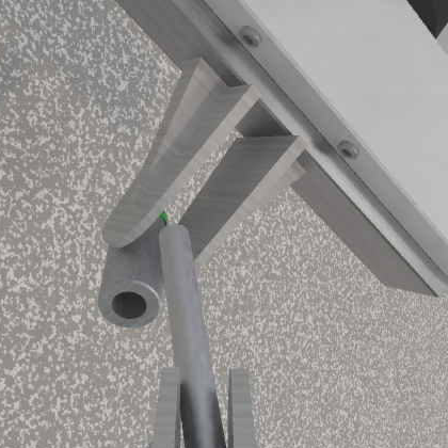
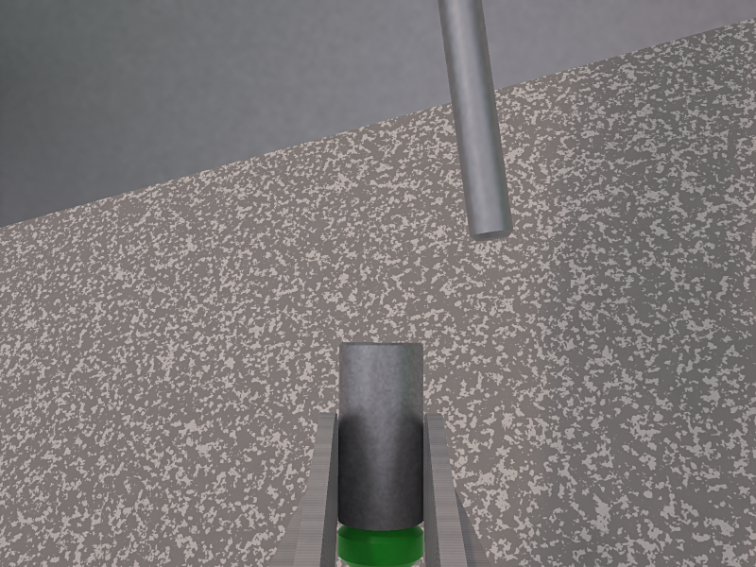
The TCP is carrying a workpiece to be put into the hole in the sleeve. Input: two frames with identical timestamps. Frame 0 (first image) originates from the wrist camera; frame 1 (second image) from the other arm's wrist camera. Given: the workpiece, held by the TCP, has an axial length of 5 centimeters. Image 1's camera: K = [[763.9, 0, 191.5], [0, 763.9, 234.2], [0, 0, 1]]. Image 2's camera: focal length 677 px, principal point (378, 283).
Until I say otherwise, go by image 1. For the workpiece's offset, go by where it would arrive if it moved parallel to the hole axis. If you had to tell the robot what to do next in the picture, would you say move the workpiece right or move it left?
I'd say move it left.
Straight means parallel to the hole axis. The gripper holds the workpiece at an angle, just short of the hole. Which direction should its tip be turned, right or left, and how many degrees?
Right, 8 degrees
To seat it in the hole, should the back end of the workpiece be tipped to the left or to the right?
left
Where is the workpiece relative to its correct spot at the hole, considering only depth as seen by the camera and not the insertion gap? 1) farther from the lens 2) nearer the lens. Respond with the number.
2
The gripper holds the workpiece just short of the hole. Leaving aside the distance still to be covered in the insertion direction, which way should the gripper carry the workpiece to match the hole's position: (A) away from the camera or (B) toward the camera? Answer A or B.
A
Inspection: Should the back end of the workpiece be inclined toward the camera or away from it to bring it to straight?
The back end should be inclined 3° toward the camera.
